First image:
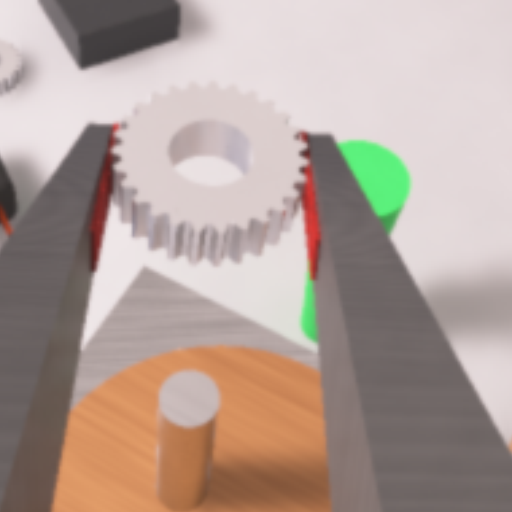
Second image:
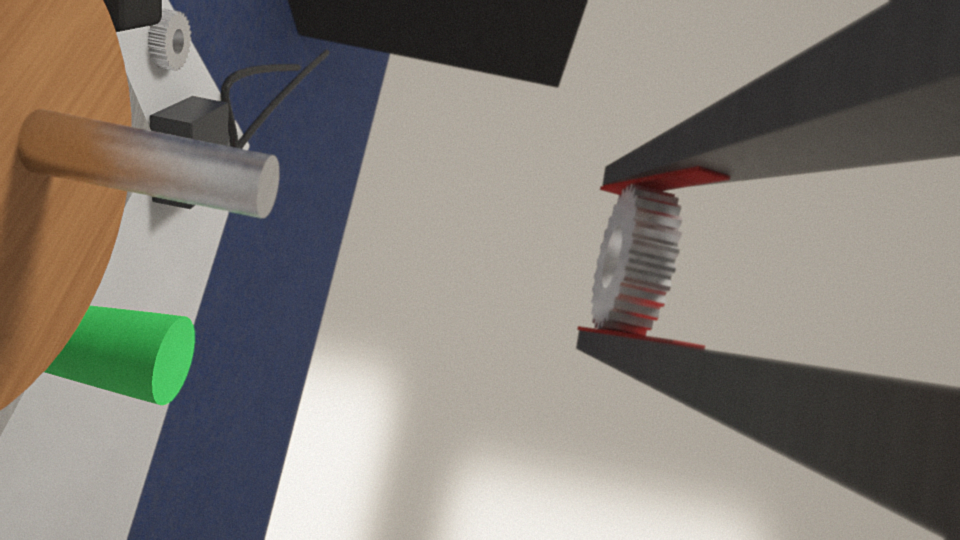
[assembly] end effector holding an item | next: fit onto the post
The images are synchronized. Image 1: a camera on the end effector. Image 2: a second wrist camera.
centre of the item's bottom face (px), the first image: (207, 187)
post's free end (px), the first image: (189, 398)
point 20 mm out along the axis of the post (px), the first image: (193, 352)
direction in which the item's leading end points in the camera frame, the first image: [-0.12, 0.68, 0.73]
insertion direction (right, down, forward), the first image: [-0.10, 0.67, 0.74]
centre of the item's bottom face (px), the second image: (611, 256)
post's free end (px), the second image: (268, 186)
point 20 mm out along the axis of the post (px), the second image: (363, 205)
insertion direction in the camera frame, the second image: [-0.98, -0.19, -0.02]
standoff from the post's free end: 73.1 mm
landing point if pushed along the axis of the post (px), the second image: (269, 188)
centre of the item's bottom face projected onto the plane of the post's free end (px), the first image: (189, 393)

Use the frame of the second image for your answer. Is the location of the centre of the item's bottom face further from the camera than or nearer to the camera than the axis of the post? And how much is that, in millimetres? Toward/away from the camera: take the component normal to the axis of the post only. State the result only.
further, 1.0 mm

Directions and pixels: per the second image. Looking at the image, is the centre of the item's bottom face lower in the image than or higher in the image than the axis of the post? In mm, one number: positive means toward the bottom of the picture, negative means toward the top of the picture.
0.2

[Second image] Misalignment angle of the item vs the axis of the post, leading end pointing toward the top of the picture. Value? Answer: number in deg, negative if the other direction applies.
1

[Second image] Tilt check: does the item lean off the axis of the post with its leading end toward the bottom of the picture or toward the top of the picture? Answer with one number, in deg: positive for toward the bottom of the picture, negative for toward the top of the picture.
-1
